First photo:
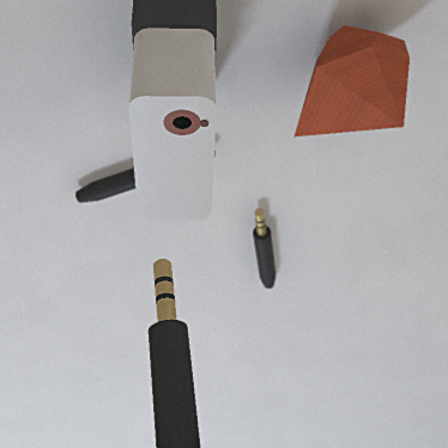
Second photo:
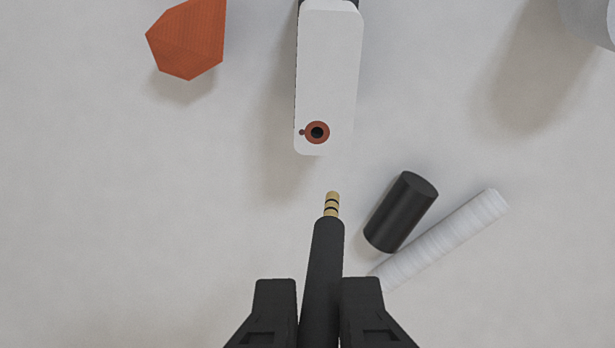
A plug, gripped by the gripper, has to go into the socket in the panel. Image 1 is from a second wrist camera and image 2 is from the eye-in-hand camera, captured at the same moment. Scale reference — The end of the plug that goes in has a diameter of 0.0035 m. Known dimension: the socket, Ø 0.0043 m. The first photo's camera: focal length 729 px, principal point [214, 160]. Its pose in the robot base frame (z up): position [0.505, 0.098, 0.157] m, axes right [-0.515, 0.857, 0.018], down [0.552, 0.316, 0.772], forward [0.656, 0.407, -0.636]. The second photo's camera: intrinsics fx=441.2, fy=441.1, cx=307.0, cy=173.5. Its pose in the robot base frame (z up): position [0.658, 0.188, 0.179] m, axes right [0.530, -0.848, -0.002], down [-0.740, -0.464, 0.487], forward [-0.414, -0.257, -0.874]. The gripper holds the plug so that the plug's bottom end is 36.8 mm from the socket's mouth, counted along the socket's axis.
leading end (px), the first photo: [162, 262]
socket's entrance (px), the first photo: [182, 122]
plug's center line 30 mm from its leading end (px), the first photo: [175, 418]
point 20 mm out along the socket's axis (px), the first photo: [181, 194]
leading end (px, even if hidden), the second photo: [332, 195]
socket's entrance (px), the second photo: [317, 132]
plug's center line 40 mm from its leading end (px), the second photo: [320, 316]
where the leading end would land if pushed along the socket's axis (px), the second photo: [327, 136]
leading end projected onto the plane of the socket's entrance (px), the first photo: [166, 119]

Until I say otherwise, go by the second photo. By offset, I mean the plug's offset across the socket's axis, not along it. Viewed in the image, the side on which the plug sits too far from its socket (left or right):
Right

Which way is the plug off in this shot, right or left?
It's off to the right.

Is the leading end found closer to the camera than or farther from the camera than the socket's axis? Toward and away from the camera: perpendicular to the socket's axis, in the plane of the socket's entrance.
farther

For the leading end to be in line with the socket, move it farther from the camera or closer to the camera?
closer

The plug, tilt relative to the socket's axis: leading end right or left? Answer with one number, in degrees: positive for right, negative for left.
6.0

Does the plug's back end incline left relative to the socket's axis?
yes
